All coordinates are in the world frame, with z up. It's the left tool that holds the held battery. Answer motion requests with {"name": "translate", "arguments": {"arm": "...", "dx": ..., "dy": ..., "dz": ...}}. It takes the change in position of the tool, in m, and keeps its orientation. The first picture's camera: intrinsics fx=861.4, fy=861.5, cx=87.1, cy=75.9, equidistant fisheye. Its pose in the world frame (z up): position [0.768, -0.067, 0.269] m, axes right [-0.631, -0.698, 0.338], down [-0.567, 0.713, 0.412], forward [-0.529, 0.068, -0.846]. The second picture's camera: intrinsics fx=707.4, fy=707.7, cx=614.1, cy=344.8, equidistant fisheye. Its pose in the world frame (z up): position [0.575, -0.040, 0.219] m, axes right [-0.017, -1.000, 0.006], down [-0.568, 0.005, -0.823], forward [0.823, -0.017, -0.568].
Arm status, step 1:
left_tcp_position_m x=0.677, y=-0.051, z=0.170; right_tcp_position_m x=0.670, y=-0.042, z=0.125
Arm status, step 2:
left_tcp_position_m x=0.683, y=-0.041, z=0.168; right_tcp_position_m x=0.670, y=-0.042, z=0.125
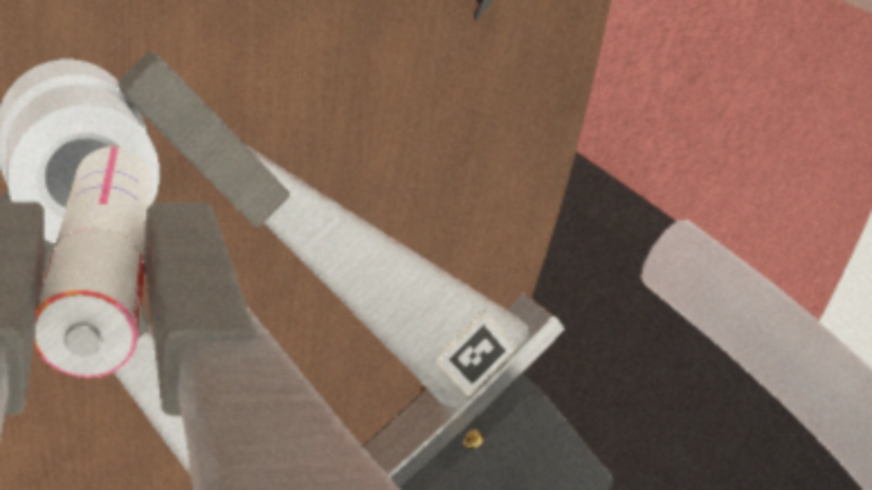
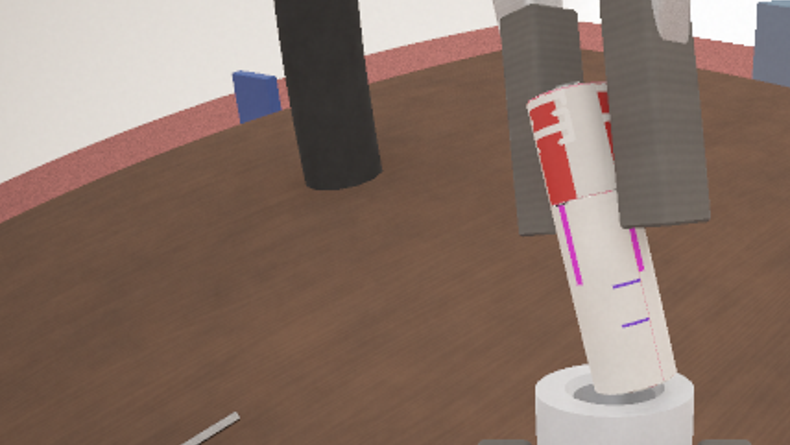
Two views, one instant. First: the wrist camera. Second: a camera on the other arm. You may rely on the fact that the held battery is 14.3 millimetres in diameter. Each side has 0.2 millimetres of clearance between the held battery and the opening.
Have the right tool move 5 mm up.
{"name": "translate", "arguments": {"arm": "right", "dx": 0.000, "dy": 0.000, "dz": 0.005}}

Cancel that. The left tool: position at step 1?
x=0.677, y=-0.051, z=0.170

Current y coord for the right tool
-0.042 m
